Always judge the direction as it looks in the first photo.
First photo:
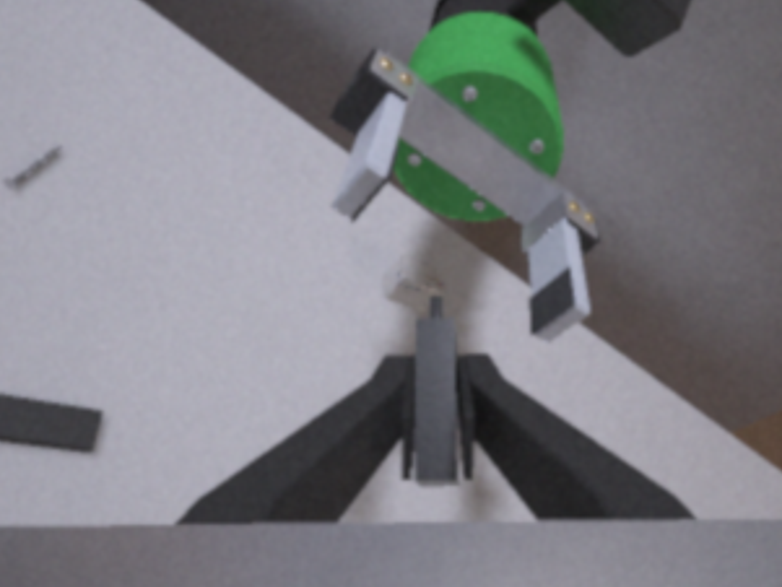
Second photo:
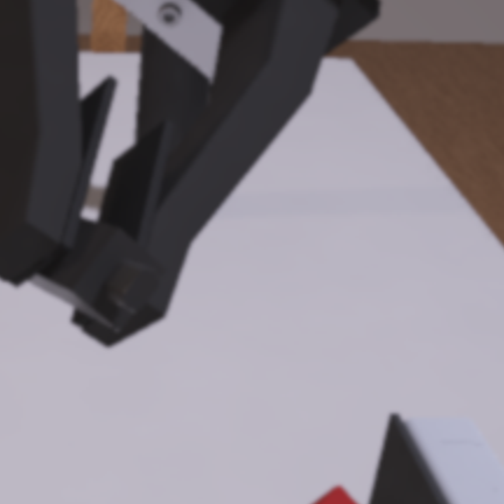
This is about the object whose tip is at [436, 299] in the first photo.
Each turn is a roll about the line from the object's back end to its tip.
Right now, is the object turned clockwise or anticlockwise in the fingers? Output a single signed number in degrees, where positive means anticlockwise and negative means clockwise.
5.4
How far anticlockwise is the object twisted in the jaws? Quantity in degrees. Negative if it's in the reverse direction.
5.4
